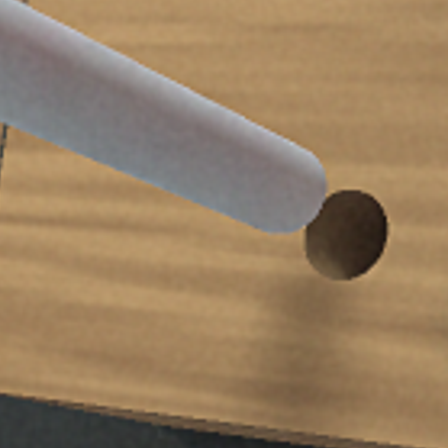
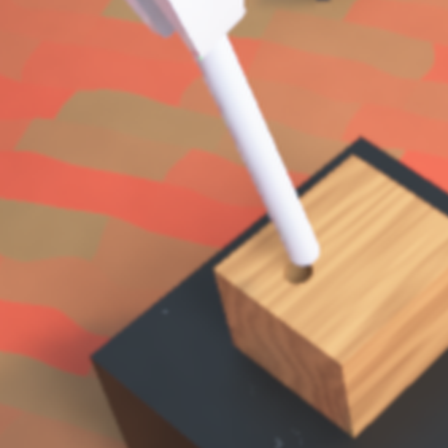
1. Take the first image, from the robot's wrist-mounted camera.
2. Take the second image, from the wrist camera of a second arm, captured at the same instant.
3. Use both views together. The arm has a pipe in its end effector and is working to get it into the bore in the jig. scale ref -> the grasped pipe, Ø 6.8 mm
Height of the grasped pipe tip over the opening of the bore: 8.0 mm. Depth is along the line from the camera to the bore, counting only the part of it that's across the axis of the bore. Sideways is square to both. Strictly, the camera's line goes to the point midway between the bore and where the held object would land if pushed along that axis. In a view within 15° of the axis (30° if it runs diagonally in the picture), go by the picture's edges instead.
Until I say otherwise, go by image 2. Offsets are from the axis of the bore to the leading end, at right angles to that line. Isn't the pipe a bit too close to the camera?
Yes

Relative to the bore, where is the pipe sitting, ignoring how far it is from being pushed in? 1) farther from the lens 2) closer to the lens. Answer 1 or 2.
2

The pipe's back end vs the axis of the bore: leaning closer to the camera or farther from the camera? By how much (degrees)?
6° closer

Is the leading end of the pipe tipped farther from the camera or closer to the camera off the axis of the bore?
farther

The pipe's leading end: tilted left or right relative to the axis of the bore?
right

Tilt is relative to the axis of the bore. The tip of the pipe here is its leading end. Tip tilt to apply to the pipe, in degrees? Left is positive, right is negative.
+8°
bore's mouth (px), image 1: [345, 235]
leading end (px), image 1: [282, 189]
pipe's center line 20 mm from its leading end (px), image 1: [176, 140]
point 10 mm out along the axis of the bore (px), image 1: [278, 213]
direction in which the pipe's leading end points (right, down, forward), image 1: [0.58, 0.07, 0.81]
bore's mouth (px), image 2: [298, 271]
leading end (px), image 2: [304, 252]
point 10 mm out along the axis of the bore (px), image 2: [293, 245]
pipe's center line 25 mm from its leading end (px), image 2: [277, 193]
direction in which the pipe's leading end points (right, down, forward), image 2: [0.09, 0.54, 0.84]
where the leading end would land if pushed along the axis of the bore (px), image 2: [308, 273]
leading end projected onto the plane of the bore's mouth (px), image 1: [336, 207]

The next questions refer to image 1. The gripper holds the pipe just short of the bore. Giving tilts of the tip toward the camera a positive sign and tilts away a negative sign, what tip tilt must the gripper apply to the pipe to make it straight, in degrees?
+9°

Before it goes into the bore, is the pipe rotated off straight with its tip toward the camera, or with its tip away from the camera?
It's rotated with its tip away from the camera.

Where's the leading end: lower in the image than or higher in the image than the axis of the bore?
higher

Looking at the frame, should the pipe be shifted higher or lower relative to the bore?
Lower
